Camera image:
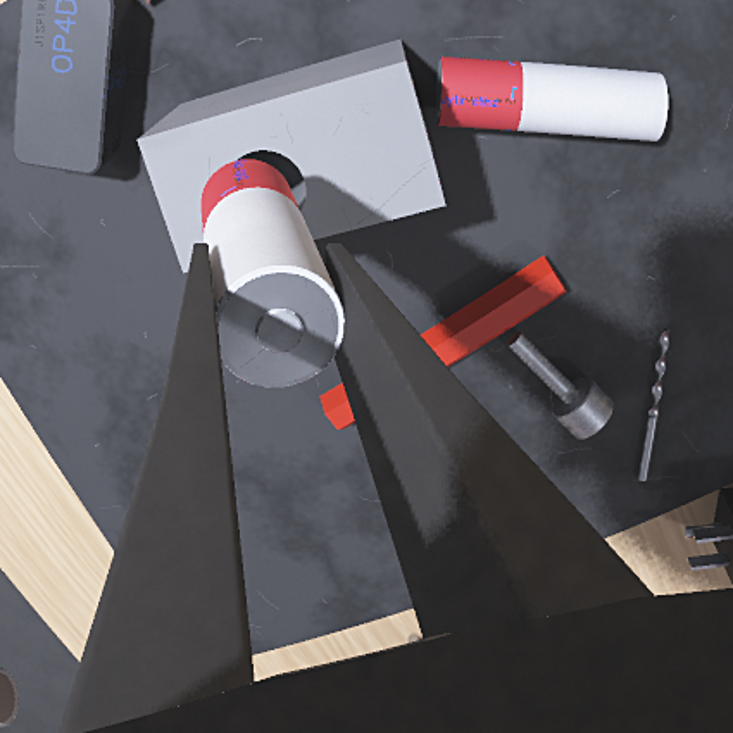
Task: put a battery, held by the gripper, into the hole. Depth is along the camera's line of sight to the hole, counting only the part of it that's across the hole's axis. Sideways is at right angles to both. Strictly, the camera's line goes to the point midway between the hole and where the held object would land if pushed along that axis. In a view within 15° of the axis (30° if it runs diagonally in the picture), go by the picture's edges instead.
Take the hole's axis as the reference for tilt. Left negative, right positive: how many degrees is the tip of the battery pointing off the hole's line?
-11°
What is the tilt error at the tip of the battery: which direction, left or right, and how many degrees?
Left, 11°
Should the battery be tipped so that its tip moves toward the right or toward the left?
Its tip should move toward the right.
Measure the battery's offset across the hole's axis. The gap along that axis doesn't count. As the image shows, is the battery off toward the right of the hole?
No
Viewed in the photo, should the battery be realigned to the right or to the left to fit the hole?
Right
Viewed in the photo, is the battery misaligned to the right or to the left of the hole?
Left
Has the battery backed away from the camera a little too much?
No
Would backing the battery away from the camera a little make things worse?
No
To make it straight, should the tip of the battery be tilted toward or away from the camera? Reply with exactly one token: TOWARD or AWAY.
TOWARD
